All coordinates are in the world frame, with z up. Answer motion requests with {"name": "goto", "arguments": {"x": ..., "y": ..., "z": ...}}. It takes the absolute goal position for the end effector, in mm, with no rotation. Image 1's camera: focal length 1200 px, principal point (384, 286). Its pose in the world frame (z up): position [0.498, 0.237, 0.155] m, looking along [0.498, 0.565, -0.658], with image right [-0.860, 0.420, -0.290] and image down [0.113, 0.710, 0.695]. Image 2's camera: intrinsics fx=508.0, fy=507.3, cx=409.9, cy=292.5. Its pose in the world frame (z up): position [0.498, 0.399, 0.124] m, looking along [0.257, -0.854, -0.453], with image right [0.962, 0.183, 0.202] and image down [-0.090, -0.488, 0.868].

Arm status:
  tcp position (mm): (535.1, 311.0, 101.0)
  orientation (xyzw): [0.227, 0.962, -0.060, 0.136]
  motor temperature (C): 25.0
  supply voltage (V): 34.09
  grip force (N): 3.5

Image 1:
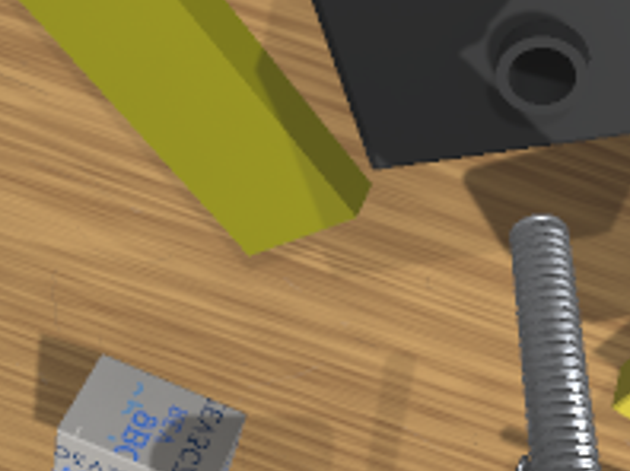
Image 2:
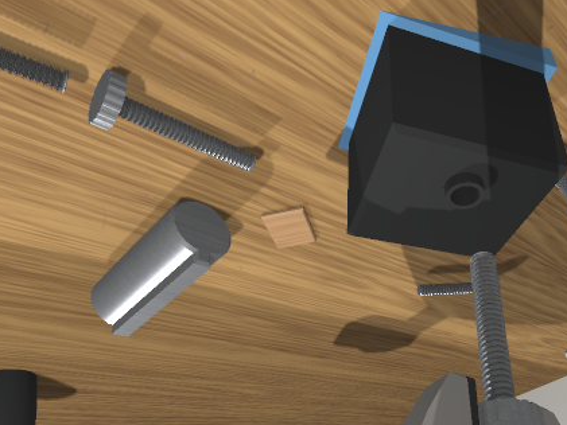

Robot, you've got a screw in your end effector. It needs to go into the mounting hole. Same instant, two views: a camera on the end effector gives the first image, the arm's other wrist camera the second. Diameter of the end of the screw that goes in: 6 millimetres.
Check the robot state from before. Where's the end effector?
(535.1, 311.0, 101.0)
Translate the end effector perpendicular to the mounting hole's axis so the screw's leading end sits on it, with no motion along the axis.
{"name": "goto", "arguments": {"x": 534.4, "y": 307.4, "z": 101.0}}
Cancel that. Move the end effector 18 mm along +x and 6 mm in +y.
{"name": "goto", "arguments": {"x": 553.1, "y": 317.0, "z": 101.0}}
